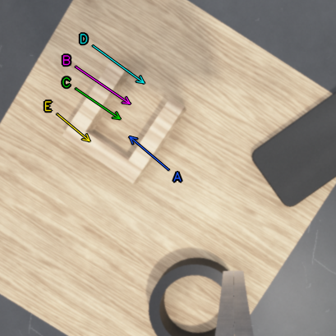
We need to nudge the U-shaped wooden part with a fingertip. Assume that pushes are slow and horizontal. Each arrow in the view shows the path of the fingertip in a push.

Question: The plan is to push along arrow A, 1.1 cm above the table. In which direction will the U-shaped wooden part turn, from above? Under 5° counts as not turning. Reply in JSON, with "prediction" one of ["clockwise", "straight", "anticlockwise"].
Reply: {"prediction": "straight"}
